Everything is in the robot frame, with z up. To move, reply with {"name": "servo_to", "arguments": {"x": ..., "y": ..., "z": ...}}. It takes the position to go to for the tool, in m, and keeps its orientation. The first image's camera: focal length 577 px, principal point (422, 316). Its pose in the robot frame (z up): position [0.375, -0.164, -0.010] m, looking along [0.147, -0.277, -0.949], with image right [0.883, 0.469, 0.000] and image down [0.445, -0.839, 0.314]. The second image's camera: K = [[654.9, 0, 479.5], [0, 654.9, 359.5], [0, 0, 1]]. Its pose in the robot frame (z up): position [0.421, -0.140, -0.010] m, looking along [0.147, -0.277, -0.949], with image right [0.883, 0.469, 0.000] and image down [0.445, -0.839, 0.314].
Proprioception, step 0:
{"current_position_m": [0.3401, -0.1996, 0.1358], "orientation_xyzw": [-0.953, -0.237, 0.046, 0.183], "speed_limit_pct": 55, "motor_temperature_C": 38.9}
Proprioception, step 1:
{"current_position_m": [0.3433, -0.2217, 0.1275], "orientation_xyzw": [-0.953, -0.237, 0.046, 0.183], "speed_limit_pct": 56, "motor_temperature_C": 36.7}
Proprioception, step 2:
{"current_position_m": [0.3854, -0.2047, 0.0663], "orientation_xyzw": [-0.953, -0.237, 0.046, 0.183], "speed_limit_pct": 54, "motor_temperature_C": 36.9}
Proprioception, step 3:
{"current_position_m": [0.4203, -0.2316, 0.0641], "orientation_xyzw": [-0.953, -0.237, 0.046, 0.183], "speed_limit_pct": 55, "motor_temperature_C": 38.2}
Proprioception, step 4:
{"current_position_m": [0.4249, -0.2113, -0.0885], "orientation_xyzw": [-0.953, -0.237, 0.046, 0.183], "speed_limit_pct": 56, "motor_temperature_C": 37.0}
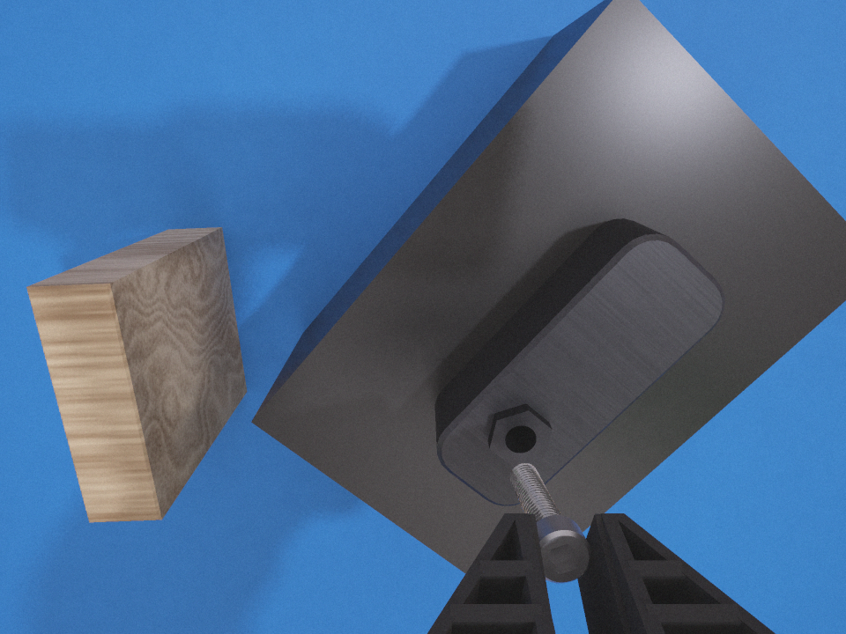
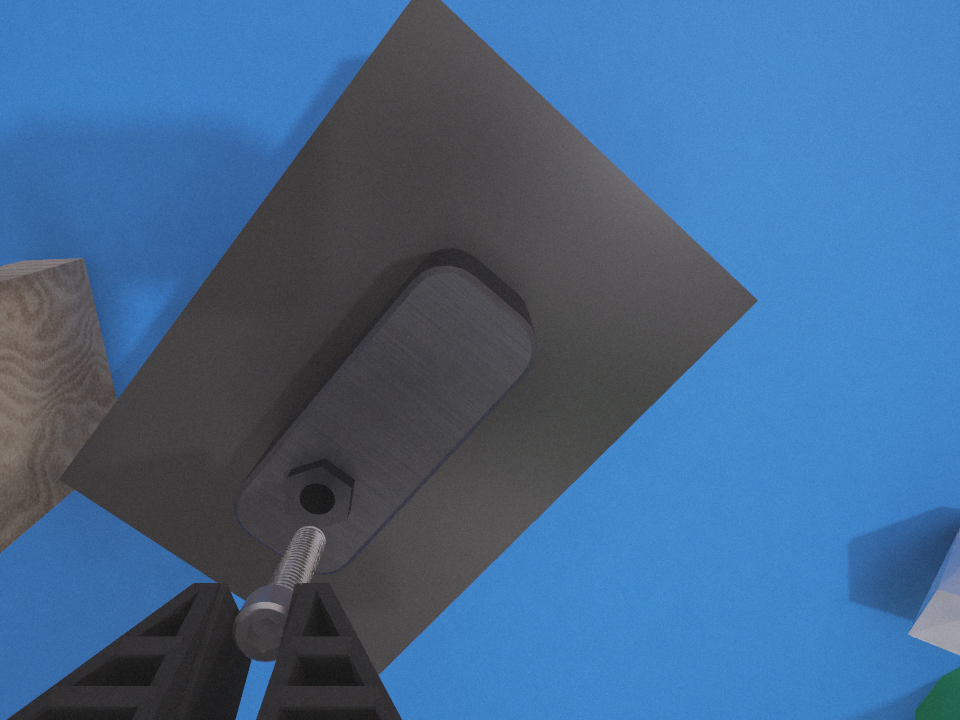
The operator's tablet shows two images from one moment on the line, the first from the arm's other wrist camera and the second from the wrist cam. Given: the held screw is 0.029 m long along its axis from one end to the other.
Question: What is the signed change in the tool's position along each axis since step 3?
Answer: [0.0046, 0.0203, -0.1526]
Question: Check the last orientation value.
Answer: [-0.953, -0.237, 0.046, 0.183]
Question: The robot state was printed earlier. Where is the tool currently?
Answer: [0.4249, -0.2113, -0.0885]
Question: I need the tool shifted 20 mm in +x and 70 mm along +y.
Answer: {"name": "servo_to", "arguments": {"x": 0.4449, "y": -0.1413, "z": -0.0885}}
